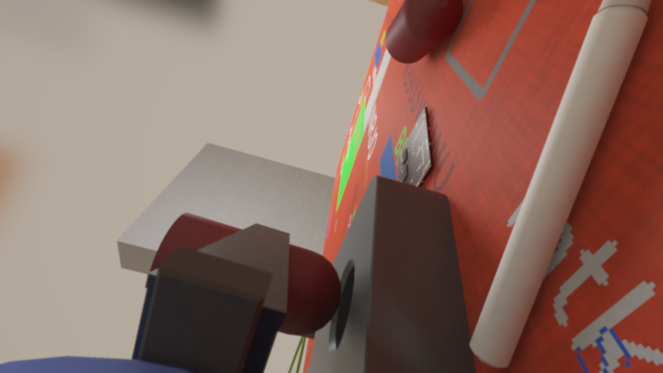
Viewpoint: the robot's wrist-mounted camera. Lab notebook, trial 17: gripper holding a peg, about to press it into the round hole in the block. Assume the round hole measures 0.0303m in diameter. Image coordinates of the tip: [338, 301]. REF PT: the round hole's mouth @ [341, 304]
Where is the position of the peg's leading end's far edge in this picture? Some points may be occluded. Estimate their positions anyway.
[337, 301]

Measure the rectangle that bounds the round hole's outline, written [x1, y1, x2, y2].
[330, 264, 353, 349]

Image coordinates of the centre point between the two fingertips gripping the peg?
[259, 271]

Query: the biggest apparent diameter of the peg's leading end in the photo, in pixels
17

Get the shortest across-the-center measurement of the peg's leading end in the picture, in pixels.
3

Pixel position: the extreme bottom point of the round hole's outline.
[331, 349]

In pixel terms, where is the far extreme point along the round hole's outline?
[335, 303]

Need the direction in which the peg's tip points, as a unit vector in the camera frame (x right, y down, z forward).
[0.95, 0.31, 0.08]

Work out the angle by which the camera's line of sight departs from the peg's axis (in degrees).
79

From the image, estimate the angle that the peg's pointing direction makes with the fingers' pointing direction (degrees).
90

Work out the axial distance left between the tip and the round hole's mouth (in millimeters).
1

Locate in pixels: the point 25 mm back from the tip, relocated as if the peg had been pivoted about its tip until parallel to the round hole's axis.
[272, 285]

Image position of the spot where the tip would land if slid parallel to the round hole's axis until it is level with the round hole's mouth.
[342, 302]

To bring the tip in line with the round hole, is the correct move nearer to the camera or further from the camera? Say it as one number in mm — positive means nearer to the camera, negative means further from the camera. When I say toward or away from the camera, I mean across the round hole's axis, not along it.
-1

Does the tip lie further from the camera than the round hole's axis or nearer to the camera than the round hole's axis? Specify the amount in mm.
1 mm nearer

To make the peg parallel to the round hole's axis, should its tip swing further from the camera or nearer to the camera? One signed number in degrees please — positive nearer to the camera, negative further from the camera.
+1

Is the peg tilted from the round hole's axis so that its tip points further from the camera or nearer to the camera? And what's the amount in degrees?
1° further

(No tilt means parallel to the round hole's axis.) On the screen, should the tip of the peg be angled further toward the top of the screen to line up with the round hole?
Yes

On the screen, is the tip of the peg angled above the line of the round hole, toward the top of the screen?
No

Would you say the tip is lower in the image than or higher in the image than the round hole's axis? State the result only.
Higher

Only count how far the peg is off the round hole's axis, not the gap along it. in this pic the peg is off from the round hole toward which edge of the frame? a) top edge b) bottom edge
a
